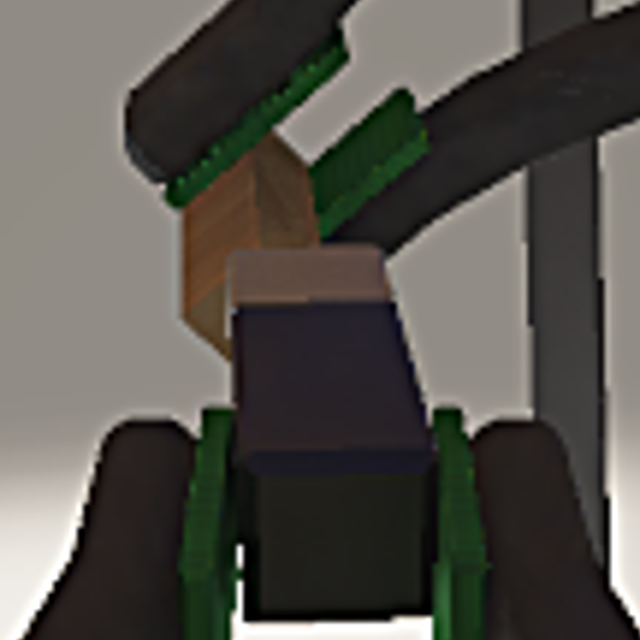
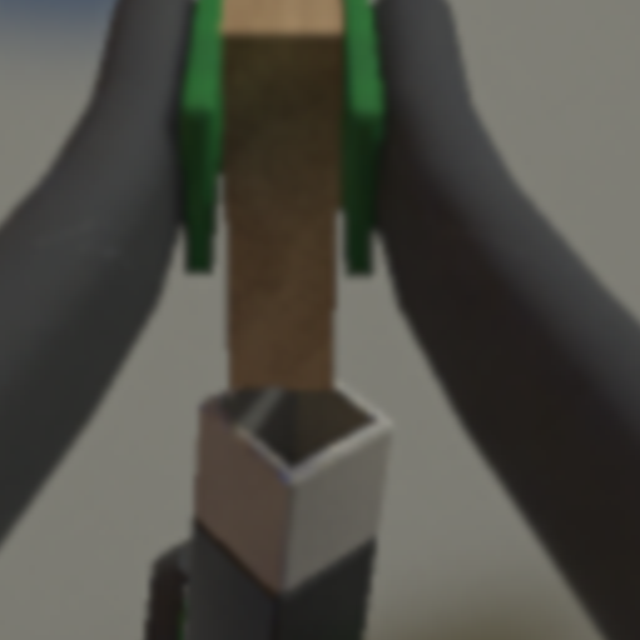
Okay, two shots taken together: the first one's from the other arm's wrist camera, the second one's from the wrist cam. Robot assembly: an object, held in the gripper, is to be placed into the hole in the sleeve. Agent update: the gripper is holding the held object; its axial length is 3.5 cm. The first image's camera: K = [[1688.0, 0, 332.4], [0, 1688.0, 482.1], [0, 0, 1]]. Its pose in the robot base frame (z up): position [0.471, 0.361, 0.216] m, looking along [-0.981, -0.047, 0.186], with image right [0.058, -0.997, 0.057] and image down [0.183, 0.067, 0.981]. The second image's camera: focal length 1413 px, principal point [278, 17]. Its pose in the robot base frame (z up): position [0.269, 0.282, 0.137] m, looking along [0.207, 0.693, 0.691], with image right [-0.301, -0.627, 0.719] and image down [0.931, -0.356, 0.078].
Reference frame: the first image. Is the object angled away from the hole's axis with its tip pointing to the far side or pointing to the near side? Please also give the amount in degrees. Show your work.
Tip at [256, 320]
30 mm back along its center line: [245, 182]
If it were straight, that would be at [247, 210]
The difference has a component of 27.6 px to the near side
At about 9.45 px/mm, that's 27.6 / 9.45 = 2.9 mm
Its back end leans asin(2.9 / 30) = 6° that way, so its tip points to the far side
=> 6° to the far side

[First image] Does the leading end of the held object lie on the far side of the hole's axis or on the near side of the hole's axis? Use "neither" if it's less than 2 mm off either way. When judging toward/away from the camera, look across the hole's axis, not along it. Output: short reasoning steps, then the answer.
The first image: tip at [256, 320], hole at [305, 318]
The second image: tip at [281, 352], hole at [296, 411]
Let g be the gap along the axis, d the offset away from the first image's camera, and s the offset to the right in the first image
s ≈ -4.2 mm
In the first image it looks 0.5 mm out along the axis: 0.38 g - 0.92 d - 0.04 s = 0.5
In the second image it looks 5.0 mm out along the axis: 0.78 g + 0.4 d - 0.48 s = 5.0
Solving: g = 3.3 mm, d = 1.0 mm
=> neither
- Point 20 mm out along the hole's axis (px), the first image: [293, 239]
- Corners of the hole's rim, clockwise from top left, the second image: [216, 403], [300, 361], [376, 420], [291, 467]
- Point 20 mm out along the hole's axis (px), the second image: [316, 219]
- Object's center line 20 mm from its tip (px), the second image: [281, 167]
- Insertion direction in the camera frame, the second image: [-0.08, 0.91, 0.40]
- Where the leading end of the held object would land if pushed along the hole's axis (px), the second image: [278, 382]
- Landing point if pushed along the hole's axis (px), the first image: [258, 334]
